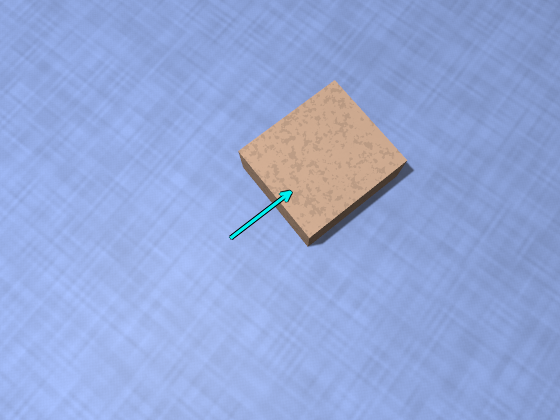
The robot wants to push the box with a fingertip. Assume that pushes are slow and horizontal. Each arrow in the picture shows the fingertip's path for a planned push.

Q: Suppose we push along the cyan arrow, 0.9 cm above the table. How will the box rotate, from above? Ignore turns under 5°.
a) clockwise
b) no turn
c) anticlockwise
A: b
